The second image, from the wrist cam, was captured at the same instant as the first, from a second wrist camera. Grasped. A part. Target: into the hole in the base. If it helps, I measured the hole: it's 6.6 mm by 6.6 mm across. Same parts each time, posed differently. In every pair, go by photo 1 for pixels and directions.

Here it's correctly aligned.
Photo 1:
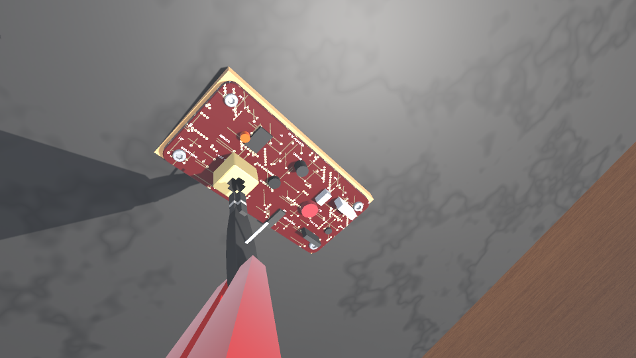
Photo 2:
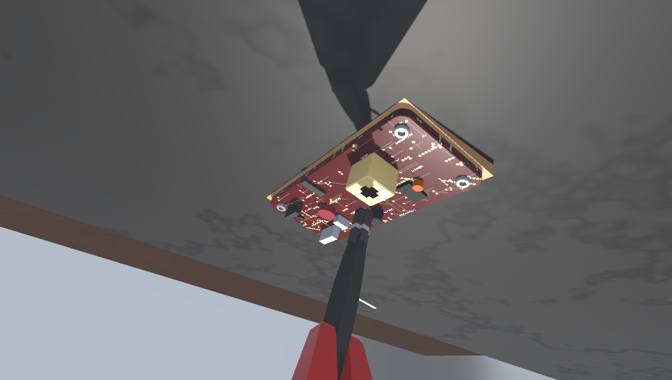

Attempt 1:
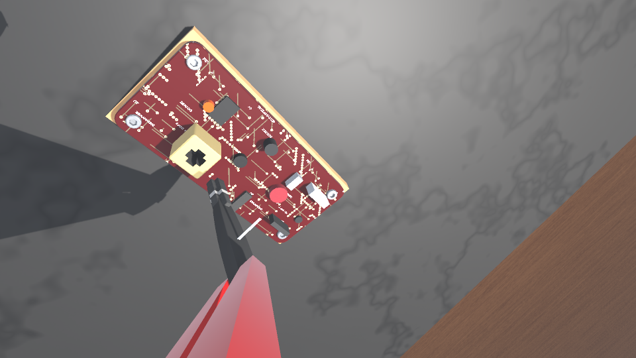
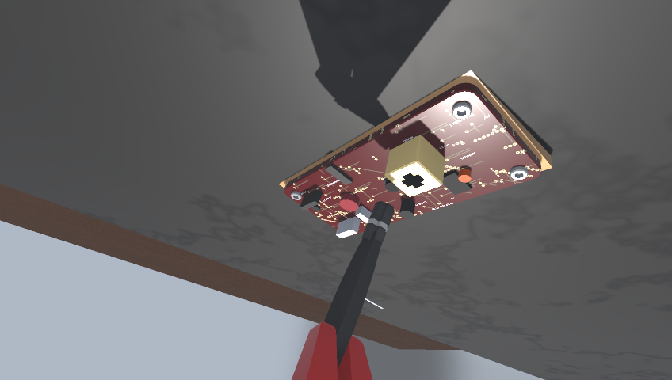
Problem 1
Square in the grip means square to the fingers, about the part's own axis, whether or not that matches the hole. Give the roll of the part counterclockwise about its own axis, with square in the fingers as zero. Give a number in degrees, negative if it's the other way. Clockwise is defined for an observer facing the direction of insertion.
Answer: 0
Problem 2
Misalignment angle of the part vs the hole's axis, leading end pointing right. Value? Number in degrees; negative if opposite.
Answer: -12
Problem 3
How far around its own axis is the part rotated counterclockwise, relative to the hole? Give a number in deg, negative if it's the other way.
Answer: +4
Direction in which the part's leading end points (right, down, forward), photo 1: [-0.40, -0.64, 0.65]
